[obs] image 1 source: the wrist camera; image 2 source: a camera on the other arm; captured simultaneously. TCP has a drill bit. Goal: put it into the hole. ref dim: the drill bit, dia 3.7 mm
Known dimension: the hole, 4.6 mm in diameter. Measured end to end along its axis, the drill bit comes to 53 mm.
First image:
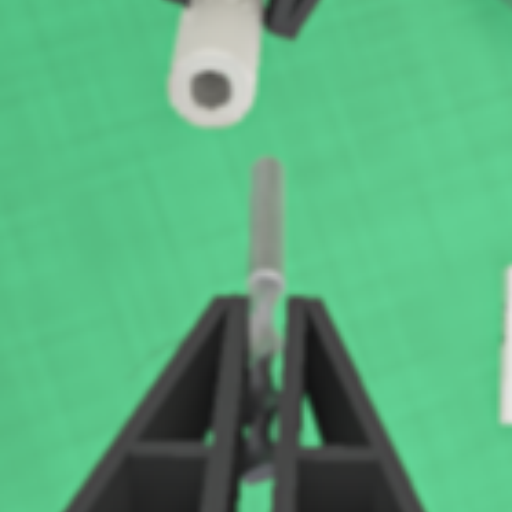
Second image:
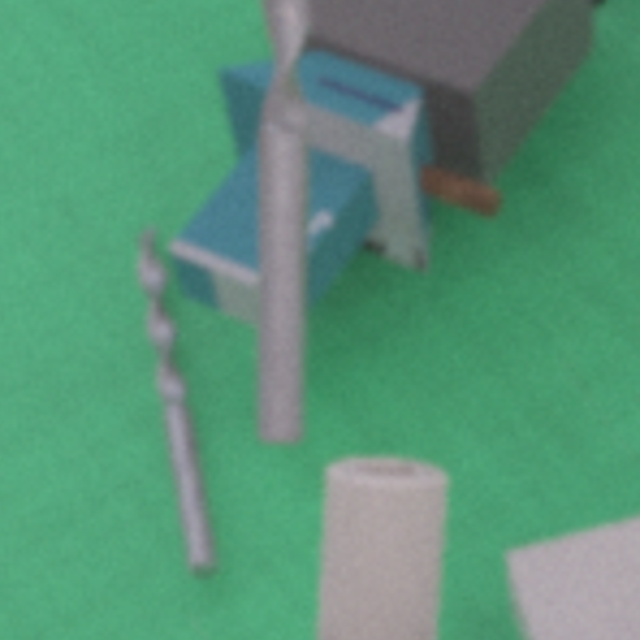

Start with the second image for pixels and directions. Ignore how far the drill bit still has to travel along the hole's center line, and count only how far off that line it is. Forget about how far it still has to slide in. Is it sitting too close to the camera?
No

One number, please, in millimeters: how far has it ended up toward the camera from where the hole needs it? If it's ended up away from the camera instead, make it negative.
-7.0 mm

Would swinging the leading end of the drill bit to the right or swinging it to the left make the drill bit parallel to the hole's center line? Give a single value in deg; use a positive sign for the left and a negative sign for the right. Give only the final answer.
2.0

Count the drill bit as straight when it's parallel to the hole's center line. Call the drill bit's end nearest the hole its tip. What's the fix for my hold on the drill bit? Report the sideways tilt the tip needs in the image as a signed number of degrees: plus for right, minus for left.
-2.0°

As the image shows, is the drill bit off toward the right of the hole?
No

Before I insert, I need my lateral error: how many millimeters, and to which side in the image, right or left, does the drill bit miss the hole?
8.2 mm, left
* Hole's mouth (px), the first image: (210, 90)
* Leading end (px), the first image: (267, 170)
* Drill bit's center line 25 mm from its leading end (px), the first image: (265, 294)
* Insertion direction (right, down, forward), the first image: [-0.01, -0.49, 0.87]
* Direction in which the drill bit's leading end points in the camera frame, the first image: [-0.04, -0.50, 0.87]
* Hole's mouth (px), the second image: (387, 469)
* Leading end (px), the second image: (280, 441)
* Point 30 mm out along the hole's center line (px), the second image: (413, 57)
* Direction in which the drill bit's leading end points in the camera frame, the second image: [-0.04, 0.97, 0.24]
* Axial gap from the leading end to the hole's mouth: 0.2 mm
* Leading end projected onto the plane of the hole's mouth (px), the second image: (280, 444)
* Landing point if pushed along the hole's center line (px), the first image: (267, 169)

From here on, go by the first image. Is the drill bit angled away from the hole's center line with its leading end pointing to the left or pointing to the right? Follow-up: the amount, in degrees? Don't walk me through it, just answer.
2.1 deg left
